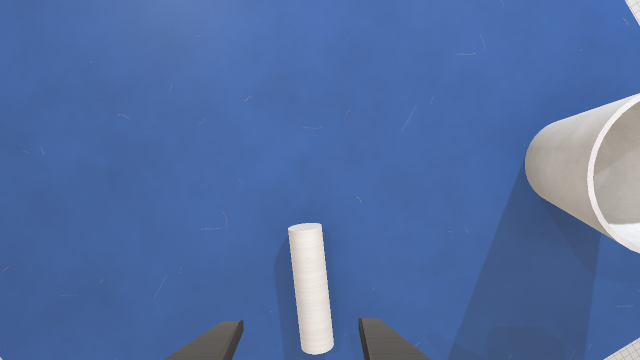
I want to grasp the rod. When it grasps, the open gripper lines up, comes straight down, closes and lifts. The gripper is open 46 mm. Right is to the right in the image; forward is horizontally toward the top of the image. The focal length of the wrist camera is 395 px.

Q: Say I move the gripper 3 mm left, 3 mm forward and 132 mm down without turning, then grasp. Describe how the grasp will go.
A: It's held firmly, and lifts cleanly.

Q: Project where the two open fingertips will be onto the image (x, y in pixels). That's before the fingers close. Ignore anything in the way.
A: (275, 236) and (337, 235)

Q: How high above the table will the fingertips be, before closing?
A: 9 mm
